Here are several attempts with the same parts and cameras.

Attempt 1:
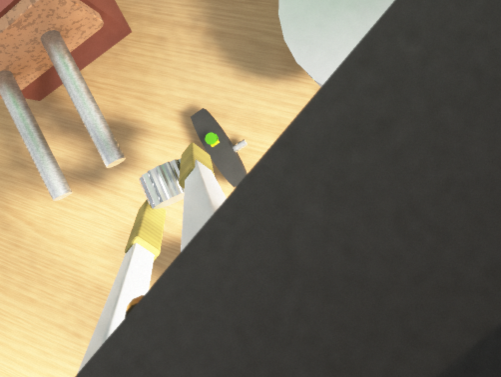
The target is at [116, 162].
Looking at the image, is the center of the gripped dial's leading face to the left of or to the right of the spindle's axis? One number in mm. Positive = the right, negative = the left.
15.4
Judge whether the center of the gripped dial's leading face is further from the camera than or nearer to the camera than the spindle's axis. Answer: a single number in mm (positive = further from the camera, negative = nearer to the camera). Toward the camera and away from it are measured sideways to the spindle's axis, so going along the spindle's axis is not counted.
-4.8
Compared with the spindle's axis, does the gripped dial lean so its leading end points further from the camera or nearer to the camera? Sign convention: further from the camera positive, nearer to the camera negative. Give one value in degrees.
4
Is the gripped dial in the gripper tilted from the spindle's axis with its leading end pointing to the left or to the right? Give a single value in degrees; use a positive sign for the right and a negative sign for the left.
4
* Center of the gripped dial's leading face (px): [162, 169]
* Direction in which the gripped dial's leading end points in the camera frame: [-0.41, -0.90, 0.17]

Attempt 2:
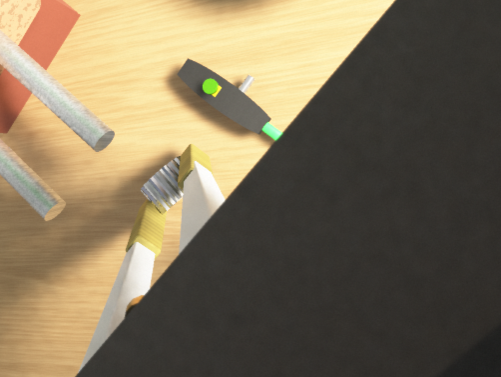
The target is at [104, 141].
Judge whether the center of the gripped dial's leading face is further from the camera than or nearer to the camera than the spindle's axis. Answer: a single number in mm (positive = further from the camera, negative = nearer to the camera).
31.7
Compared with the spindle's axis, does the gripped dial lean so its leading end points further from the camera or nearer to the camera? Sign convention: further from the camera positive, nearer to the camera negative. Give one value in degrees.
-8
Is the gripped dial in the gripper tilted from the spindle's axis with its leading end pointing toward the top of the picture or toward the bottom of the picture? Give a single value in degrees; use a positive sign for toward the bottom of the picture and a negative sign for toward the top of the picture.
-7
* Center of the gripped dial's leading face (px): [160, 173]
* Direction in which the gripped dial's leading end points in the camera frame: [-0.66, -0.75, 0.05]

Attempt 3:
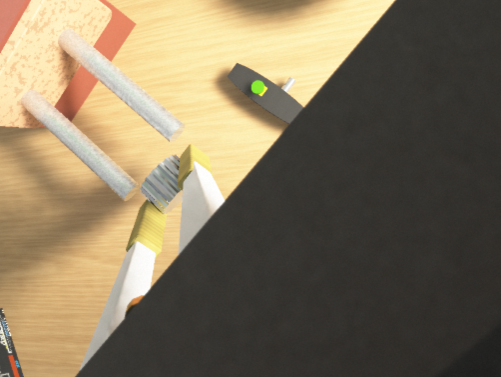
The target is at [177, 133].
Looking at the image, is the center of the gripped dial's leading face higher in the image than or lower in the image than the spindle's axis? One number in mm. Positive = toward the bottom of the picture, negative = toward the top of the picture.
16.6
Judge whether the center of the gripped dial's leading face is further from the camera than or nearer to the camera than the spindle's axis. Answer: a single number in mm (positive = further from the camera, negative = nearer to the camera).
9.2
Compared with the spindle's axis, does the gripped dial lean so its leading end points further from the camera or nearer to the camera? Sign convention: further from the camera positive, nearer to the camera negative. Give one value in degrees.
1
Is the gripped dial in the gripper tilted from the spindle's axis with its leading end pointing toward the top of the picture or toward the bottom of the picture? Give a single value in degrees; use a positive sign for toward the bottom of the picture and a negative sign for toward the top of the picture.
-2
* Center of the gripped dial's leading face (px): [158, 173]
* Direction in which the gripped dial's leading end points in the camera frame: [-0.71, -0.68, 0.19]

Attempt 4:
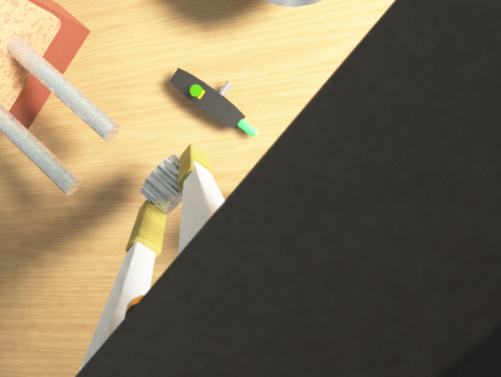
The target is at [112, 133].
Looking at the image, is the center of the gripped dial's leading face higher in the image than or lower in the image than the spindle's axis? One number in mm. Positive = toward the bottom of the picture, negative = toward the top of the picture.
0.0
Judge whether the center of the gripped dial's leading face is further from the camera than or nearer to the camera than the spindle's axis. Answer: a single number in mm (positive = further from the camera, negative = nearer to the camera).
0.0
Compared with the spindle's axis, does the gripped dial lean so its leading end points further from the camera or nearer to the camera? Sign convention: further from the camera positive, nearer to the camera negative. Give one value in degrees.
0
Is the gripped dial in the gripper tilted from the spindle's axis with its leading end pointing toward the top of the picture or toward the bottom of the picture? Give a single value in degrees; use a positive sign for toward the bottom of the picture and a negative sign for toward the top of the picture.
0
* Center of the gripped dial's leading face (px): [158, 174]
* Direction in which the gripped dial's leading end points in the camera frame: [-0.74, -0.65, 0.18]

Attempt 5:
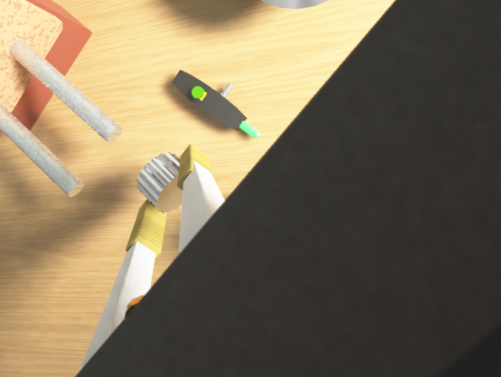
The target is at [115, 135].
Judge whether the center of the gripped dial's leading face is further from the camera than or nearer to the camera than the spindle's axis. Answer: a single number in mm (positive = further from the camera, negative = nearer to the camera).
1.8
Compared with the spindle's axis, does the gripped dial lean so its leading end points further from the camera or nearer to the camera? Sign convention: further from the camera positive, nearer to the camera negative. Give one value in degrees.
20
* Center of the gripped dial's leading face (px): [158, 173]
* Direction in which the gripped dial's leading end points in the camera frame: [-0.62, -0.59, 0.51]

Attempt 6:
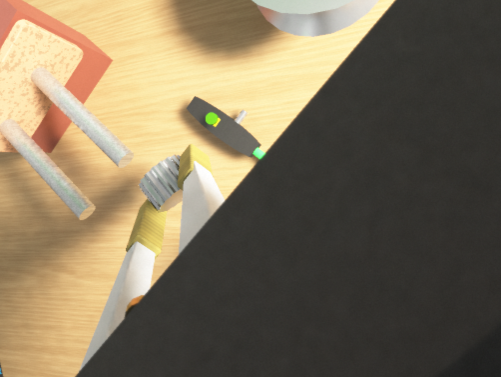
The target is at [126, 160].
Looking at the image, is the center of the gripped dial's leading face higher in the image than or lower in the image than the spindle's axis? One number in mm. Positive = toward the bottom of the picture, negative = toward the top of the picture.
-6.1
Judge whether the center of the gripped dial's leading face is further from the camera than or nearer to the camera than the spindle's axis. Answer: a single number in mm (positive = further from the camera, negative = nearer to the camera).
-2.6
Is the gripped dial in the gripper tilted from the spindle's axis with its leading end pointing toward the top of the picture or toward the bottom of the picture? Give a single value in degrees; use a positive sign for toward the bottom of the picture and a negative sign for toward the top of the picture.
-8
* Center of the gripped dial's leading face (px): [159, 171]
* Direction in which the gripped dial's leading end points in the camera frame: [-0.61, -0.75, 0.24]

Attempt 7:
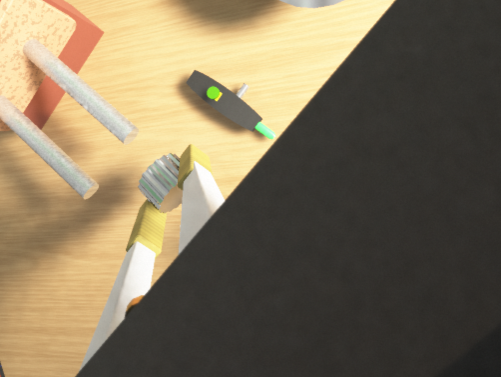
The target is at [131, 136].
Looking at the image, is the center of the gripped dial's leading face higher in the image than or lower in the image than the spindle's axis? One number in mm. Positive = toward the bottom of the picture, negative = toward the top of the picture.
3.7
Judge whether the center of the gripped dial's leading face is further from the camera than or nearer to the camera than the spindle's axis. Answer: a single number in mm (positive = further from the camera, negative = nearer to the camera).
2.4
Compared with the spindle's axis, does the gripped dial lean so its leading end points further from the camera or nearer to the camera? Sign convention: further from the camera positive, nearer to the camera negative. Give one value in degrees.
11
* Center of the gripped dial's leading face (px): [158, 172]
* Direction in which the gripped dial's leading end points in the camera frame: [-0.66, -0.65, 0.37]
